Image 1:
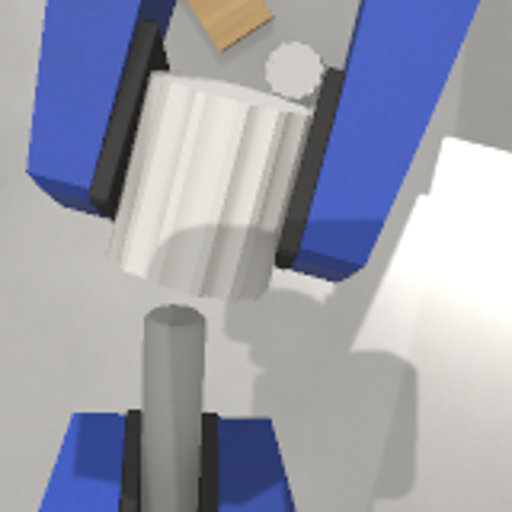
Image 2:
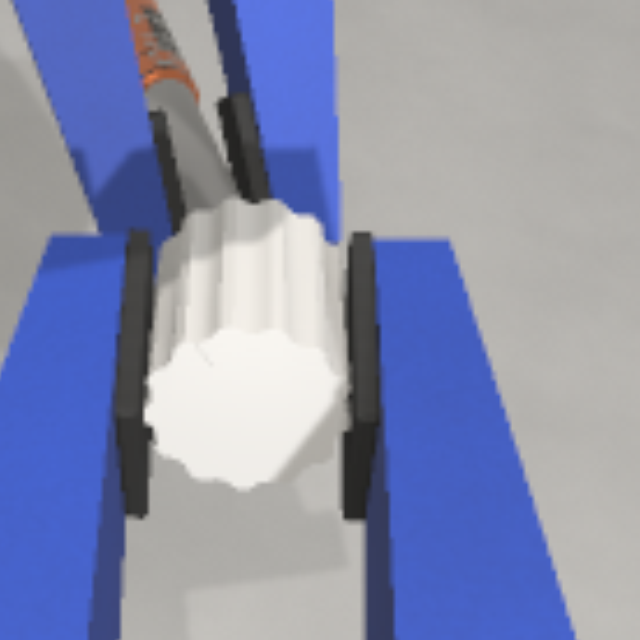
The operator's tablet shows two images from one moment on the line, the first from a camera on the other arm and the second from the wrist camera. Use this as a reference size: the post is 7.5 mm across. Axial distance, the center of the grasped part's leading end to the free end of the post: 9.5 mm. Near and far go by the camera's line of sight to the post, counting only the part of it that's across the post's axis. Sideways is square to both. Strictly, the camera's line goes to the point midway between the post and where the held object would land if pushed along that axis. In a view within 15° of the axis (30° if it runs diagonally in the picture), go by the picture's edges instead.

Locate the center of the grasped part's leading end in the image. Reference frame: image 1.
[187, 270]
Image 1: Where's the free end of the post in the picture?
[175, 315]
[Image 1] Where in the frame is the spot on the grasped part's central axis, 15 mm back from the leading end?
[222, 135]
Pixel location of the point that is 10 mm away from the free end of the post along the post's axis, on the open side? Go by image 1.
[177, 235]
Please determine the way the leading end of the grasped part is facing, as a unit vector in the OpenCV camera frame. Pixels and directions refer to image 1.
[-0.23, 0.93, 0.29]
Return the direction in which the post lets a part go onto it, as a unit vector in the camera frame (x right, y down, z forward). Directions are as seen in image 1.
[0.00, 0.92, 0.39]
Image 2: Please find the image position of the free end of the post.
[256, 315]
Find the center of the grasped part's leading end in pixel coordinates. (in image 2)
[249, 276]
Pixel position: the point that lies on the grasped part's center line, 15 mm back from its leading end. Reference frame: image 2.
[247, 375]
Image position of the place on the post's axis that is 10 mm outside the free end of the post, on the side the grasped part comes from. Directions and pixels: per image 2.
[276, 364]
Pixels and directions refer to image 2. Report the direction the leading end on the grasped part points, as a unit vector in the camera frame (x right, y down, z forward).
[0.05, -0.47, 0.88]
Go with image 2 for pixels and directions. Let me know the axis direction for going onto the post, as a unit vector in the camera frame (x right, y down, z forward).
[-0.15, -0.34, 0.93]
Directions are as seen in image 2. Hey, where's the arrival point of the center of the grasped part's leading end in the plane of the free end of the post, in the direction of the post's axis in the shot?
[231, 233]
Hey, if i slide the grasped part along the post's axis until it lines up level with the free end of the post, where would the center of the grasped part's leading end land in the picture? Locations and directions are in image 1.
[184, 351]
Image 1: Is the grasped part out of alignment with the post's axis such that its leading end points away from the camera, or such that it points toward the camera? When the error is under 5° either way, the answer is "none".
Toward
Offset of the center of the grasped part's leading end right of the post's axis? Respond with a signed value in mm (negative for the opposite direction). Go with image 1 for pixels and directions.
1.2
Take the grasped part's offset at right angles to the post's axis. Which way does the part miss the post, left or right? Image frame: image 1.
right
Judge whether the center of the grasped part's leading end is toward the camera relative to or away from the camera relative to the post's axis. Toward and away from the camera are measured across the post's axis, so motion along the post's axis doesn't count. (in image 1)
Toward
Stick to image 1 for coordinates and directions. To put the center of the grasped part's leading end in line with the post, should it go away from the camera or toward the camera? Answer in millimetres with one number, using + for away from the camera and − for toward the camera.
9.7
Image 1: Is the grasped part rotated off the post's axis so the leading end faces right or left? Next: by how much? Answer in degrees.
Left, 13°
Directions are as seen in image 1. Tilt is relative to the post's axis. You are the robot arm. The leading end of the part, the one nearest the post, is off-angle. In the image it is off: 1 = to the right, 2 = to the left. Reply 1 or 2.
2
